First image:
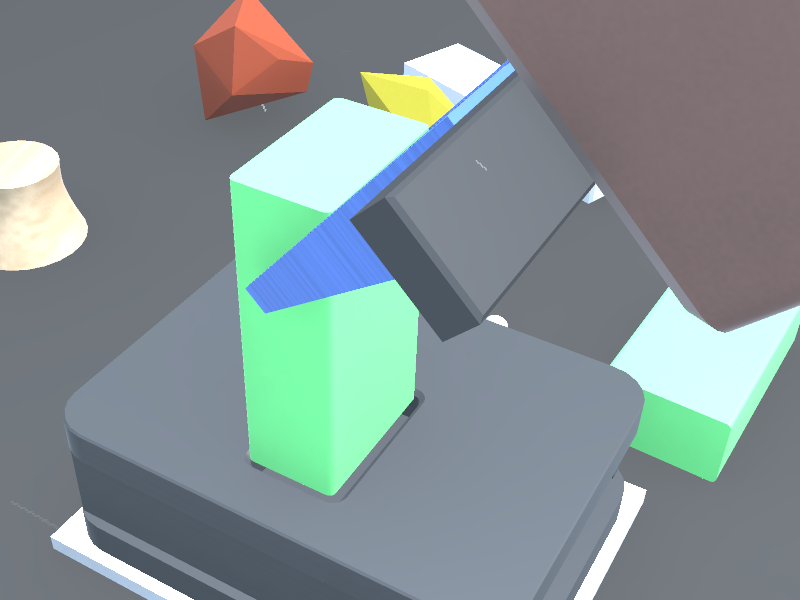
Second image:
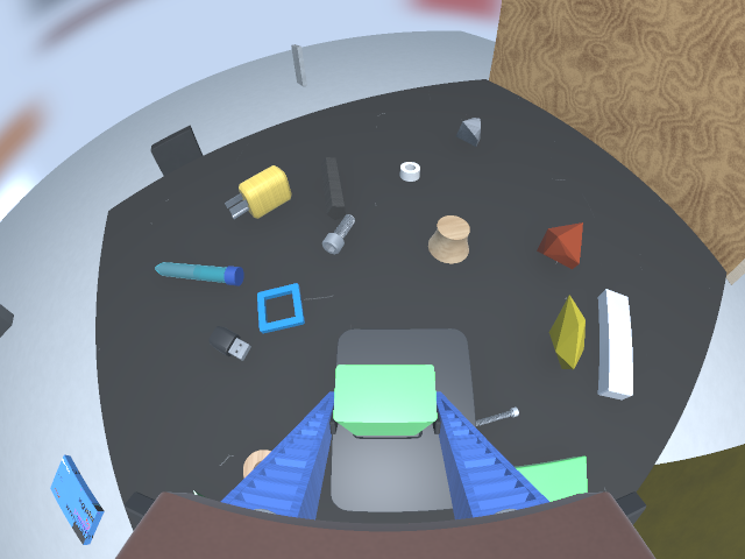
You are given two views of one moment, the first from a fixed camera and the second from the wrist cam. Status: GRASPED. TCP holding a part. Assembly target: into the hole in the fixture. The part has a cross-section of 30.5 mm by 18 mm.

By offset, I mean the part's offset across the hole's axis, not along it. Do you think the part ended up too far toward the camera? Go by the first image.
Yes
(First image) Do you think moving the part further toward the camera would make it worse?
Yes
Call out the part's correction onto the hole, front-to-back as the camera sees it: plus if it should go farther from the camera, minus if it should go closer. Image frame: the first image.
+1 mm
